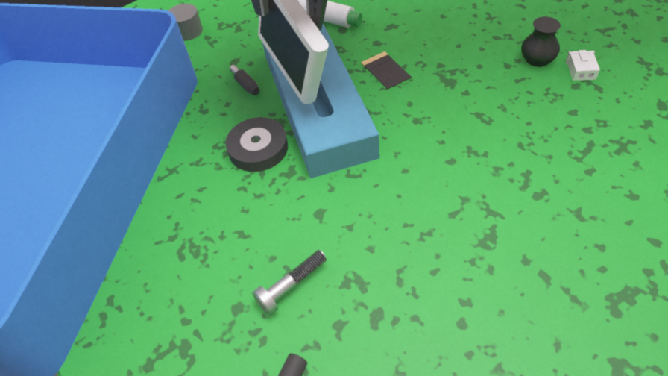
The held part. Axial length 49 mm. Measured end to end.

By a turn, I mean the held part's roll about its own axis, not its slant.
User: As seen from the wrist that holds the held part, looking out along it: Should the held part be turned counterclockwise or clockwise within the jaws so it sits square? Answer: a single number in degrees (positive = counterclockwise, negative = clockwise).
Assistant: +30
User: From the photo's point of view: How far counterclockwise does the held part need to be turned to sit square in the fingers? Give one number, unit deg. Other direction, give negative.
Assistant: +30
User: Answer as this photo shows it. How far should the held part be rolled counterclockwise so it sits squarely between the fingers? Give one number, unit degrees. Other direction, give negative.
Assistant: +30
